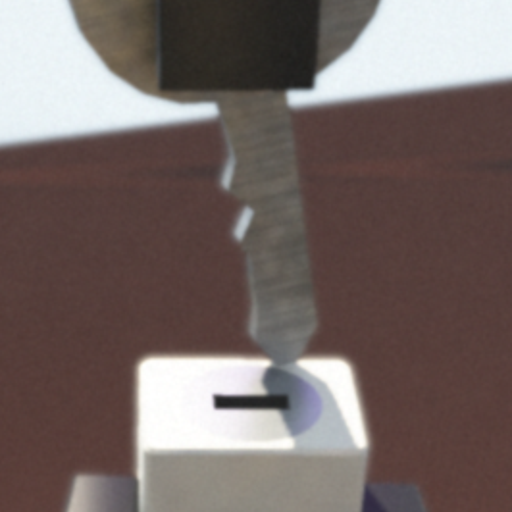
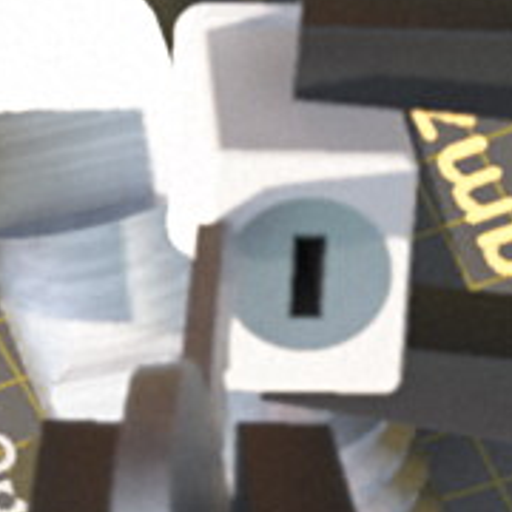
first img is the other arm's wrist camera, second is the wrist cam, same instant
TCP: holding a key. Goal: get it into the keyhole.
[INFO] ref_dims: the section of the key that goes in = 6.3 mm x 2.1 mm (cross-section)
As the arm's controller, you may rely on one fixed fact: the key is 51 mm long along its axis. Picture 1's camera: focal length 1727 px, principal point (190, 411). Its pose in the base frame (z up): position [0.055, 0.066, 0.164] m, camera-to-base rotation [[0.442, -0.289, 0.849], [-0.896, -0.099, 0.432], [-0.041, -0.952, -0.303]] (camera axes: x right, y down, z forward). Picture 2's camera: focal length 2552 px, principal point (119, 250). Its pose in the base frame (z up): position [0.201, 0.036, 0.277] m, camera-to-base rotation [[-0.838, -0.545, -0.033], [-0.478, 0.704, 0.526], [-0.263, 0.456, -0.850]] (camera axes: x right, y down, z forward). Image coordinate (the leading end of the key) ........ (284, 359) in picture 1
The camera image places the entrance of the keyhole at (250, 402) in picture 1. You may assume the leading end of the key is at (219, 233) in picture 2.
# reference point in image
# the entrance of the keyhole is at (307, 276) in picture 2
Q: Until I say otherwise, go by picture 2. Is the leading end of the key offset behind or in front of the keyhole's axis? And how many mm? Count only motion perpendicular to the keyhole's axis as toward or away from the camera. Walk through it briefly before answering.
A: Picture 2: tip at (219, 233), keyhole at (307, 276)
Picture 1: tip at (284, 359), keyhole at (250, 402)
Let g be the gap along the axis, d the offset away from picture 2's camera, and s the offset to the right in picture 2
s ≈ -5.7 mm
In picture 2 it looks -4.1 mm out along the axis: 0.44 g + 0.9 d + 0.03 s = -4.1
In picture 1 it looks 4.0 mm out along the axis: 0.84 g - 0.16 d - 0.52 s = 4.0
Solving: g = 0.4 mm, d = -4.5 mm
So: 4.5 mm in front

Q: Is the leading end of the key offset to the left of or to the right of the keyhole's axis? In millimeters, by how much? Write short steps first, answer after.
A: Tip at (219, 233), keyhole at (307, 276)
Gap along the axis ≈ 0.4 mm
Pushed straight in, it lands at (219, 231)
Its miss has a component of 80.9 px to the left
Scale that way ≈ 14.16 px/mm
Offset = 80.9 / 14.16 = 5.7 mm
So: 5.7 mm left

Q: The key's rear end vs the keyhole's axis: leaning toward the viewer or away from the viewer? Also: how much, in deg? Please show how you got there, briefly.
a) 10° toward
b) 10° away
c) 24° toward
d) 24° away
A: If it were straight, the key would be seen about 25° from end-on
It's seen about 35° from end-on
Its rear end leans 35 - 25 = 10° away from the viewer, so its tip points toward the viewer
So: b

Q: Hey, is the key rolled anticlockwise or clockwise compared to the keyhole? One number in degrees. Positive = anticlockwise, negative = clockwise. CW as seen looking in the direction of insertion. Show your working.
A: Across its tip, its midline runs from (204, 235) to (234, 232)
Matched to the keyhole, that would run from (204, 232) to (234, 234)
So it's rolled about 11° anticlockwise
So: 11

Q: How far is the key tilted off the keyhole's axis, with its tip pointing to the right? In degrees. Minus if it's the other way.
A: 7
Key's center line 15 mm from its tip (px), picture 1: (262, 202)
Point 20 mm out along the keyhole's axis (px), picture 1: (264, 191)
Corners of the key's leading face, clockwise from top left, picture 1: (270, 356), (290, 351), (297, 361), (277, 366)
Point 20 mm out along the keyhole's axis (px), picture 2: (332, 410)
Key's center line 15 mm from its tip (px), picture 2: (207, 363)
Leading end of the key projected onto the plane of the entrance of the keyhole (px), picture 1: (283, 363)

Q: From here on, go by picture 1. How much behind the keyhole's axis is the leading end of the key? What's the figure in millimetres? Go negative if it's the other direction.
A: 6.8

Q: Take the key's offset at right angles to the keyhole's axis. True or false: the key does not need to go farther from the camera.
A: True
